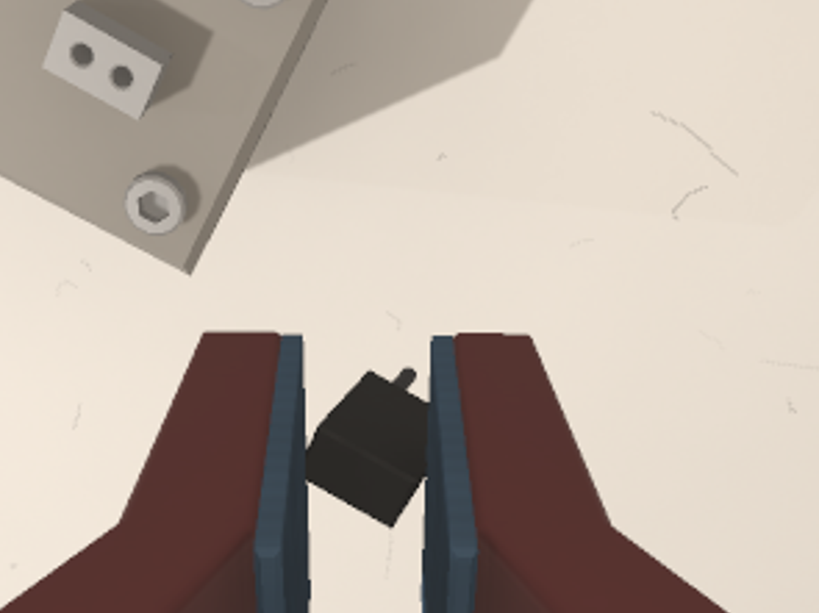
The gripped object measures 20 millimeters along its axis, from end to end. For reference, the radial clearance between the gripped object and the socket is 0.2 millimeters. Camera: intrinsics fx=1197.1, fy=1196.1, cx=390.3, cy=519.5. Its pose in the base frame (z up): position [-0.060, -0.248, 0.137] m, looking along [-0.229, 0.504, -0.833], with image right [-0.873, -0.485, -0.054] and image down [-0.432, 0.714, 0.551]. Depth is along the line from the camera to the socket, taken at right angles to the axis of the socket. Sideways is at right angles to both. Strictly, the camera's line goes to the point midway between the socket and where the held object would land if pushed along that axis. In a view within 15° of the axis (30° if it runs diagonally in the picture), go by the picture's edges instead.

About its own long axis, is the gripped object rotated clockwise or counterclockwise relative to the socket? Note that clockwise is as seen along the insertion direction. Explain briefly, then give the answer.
Across its tip, its midline runs from (402, 370) to (451, 398)
Matched to the socket, that would run from (403, 369) to (450, 400)
So it's rolled about 5° counterclockwise
So: counterclockwise
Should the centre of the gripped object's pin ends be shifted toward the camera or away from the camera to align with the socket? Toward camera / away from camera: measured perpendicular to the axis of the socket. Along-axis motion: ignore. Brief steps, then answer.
Tip at (426, 384), socket at (101, 66)
Gap along the axis ≈ 8.7 mm
Pushed straight in, it lands at (429, 341)
Its miss has a component of 118.5 px away from the camera
Scale that way ≈ 11.05 px/mm
Offset = 118.5 / 11.05 = 10.7 mm
So: toward
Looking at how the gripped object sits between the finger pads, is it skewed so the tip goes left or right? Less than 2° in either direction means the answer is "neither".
right
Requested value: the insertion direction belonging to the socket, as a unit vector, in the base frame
[0.00, 0.00, -1.00]
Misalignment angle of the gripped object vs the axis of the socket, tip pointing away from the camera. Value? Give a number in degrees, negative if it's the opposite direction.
1
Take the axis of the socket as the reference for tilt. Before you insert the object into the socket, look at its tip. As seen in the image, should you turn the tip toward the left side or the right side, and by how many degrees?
The left side, 15 degrees
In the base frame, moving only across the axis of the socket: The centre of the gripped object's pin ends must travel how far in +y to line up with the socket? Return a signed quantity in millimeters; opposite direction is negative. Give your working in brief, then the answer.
Move right ≈ -34.3 mm, along [-1.00, -0.09, 0.00]
Move away from the camera ≈ -10.7 mm, along [-0.09, 1.00, 0.00]
y: -34.3 × -0.09 + -10.7 × 1.0 = -7.6 mm
So: -7.6
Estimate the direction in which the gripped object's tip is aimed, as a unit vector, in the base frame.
[-0.26, 0.00, -0.97]
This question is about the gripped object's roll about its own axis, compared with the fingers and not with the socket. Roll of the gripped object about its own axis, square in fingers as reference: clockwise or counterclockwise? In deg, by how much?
clockwise, 24°
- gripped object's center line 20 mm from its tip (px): (356, 476)
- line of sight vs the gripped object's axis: 24°
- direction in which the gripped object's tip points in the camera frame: [0.28, -0.42, 0.86]
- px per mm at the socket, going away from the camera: 12.2
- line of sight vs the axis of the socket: 20°
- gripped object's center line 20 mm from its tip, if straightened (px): (418, 512)
